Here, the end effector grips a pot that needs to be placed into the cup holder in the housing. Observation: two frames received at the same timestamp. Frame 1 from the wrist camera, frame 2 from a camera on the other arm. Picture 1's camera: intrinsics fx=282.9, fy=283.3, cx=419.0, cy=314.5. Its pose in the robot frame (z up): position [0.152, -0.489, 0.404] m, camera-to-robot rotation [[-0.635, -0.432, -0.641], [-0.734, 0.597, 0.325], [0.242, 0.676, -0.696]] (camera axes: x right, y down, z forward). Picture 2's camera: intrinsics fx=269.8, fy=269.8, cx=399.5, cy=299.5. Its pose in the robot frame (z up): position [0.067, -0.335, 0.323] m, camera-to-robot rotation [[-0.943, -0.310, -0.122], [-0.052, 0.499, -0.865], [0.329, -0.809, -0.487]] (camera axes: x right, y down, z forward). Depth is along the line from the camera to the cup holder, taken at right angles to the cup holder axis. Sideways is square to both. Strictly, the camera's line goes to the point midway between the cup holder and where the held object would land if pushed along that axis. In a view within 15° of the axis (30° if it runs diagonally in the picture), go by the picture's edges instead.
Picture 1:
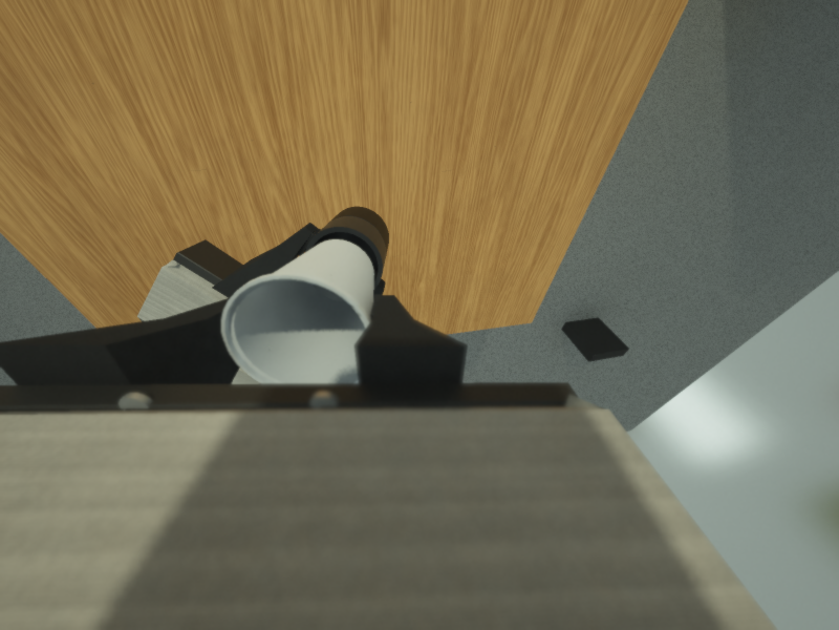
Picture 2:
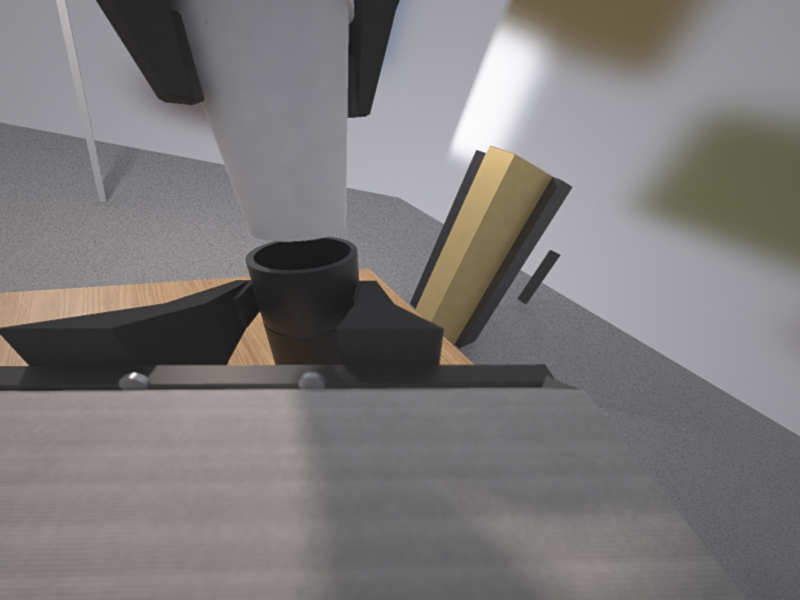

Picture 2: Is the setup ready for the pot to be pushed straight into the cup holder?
Yes. It's lined up and straight, so push it straight in.
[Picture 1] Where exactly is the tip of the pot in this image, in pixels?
(340, 272)
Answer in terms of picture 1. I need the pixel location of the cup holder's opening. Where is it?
(344, 265)
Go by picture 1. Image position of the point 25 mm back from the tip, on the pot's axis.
(327, 296)
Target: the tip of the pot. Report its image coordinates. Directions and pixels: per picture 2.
(300, 227)
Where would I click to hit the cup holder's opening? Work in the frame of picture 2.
(304, 251)
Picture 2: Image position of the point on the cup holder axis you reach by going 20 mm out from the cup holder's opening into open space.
(294, 194)
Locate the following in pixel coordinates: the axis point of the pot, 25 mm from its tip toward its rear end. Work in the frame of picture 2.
(286, 146)
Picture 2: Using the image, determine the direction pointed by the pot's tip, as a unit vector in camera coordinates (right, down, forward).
[-0.02, 0.87, 0.50]
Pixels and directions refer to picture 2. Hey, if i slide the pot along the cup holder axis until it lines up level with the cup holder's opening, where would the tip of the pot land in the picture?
(304, 251)
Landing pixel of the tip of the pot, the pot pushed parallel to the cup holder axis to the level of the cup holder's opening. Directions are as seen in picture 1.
(344, 265)
